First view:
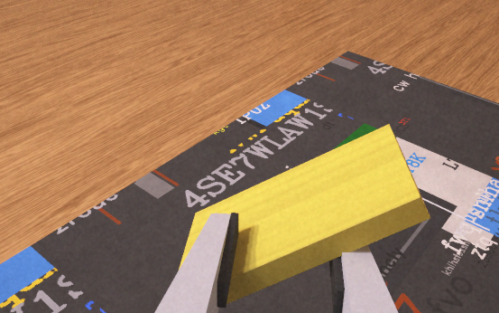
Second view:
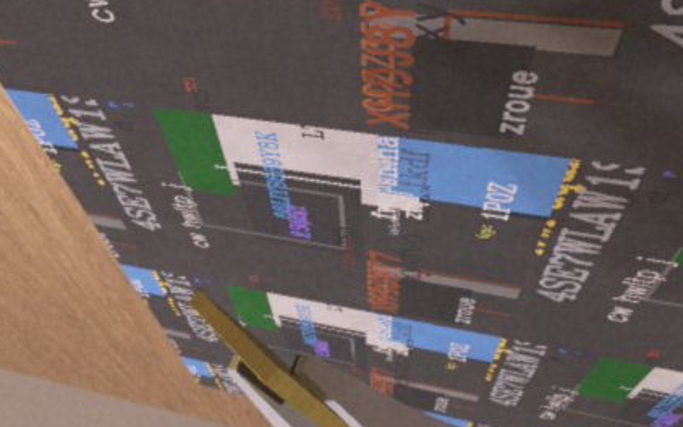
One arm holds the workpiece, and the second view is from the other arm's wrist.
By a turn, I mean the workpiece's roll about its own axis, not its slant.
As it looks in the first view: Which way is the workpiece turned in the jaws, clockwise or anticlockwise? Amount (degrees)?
30.0 degrees anticlockwise
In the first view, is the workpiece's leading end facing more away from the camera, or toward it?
away
